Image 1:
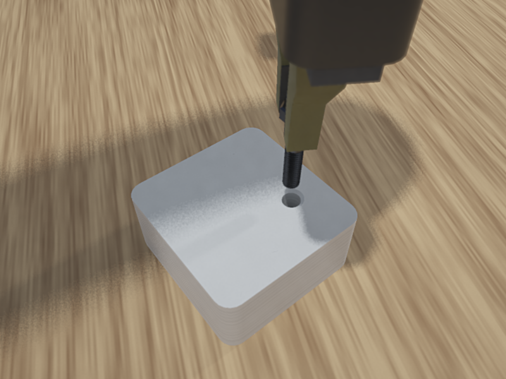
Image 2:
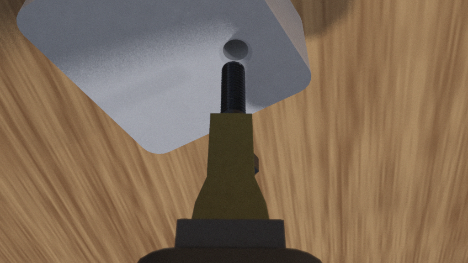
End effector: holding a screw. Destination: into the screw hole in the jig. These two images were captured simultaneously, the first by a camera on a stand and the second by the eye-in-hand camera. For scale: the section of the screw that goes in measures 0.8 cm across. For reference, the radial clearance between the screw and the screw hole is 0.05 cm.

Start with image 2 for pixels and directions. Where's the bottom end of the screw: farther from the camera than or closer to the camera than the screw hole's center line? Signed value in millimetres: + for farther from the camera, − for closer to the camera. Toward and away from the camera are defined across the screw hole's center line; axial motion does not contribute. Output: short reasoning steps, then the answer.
Image 2: leading end at (233, 69), screw hole at (235, 52)
Image 1: leading end at (290, 182), screw hole at (291, 198)
Let g be the gap along the axis, d the offset away from image 2's camera, and s the offset to the right in image 2
s ≈ -0.8 mm
In image 2 it looks 5.7 mm out along the axis: 0.57 g + 0.82 d = 5.7
In image 1 it looks 7.0 mm out along the axis: 0.64 g - 0.74 d + 0.18 s = 7.0
Solving: g = 10.6 mm, d = -0.4 mm
=> -0.4

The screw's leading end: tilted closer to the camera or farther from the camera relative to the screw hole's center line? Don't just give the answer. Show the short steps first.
Leading end at (233, 69)
20 mm back along its center line: (233, 111)
If it were straight, that would be at (233, 109)
The difference has a component of 2.2 px farther from the camera
At about 2.45 px/mm, that's 2.2 / 2.45 = 0.9 mm
Its rear end leans asin(0.9 / 20) = 3° that way, so its leading end points closer to the camera
=> Closer

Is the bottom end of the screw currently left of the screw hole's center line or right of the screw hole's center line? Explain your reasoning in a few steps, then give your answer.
Leading end at (233, 69), screw hole at (235, 52)
Gap along the axis ≈ 10.6 mm
Pushed straight in, it lands at (233, 51)
Its miss has a component of 2.3 px left
Scale that way ≈ 2.85 px/mm
Offset = 2.3 / 2.85 = 0.8 mm
=> Left
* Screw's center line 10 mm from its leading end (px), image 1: (292, 167)
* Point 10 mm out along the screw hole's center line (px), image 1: (292, 183)
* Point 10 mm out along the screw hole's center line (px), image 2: (235, 69)
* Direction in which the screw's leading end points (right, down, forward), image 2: [0.00, -0.72, 0.69]
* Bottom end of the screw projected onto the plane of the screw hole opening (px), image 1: (289, 197)

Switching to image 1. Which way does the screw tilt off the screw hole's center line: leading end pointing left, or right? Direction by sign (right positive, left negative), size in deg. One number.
-1
